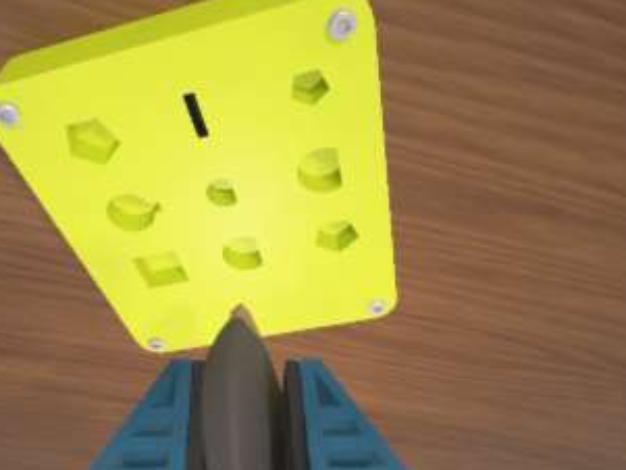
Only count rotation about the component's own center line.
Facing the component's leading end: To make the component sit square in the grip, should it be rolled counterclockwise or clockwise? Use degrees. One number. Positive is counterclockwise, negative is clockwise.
29

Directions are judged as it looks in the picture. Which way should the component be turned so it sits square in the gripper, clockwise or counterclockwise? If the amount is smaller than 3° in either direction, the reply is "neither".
Clockwise

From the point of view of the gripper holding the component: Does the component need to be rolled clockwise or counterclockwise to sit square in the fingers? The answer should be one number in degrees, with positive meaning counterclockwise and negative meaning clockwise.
-29
